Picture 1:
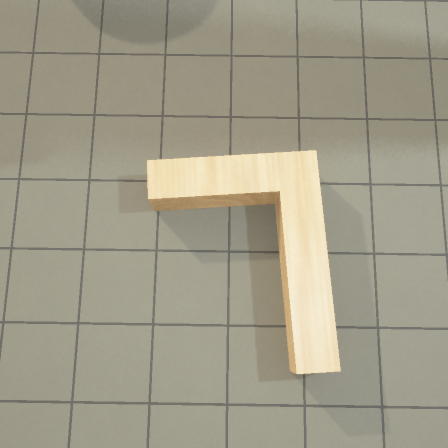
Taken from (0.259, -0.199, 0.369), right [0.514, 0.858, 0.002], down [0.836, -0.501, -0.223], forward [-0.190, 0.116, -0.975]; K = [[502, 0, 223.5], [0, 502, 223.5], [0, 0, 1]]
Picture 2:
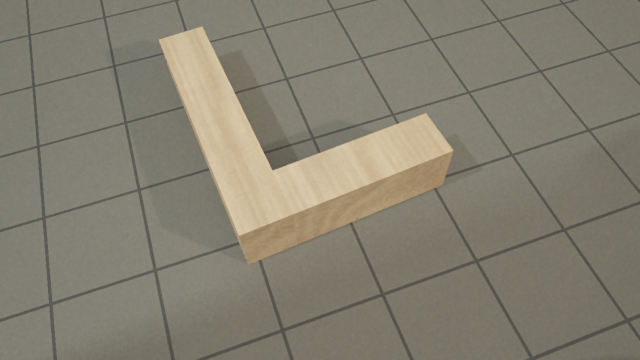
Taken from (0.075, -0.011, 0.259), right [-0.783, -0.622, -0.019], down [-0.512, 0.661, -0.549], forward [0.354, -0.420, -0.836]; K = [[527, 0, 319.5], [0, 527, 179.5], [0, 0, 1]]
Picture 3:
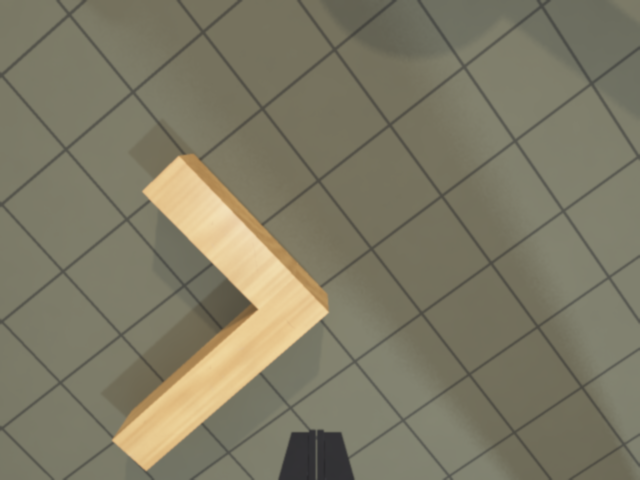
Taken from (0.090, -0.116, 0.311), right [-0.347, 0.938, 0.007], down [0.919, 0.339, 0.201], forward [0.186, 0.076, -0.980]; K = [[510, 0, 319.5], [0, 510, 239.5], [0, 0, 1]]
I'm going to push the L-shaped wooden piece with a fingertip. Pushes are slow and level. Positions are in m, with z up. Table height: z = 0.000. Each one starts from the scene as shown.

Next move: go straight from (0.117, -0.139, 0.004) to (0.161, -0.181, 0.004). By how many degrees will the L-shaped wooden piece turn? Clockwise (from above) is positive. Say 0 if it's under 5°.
-22

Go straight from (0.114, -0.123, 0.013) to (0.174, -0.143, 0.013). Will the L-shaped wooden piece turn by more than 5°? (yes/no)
yes

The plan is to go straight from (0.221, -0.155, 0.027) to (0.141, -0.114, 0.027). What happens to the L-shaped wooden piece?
It slides, and turns clockwise by about 10° (seen from above).
